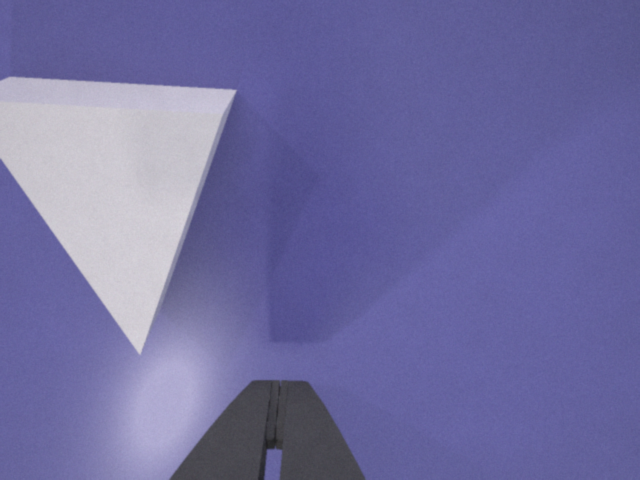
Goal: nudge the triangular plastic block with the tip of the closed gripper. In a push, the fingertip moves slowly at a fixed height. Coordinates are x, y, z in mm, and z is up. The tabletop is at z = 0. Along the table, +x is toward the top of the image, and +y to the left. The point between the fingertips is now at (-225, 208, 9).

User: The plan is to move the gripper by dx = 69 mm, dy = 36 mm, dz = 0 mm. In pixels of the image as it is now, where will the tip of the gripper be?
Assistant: (111, 178)

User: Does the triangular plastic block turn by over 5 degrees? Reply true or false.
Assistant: true
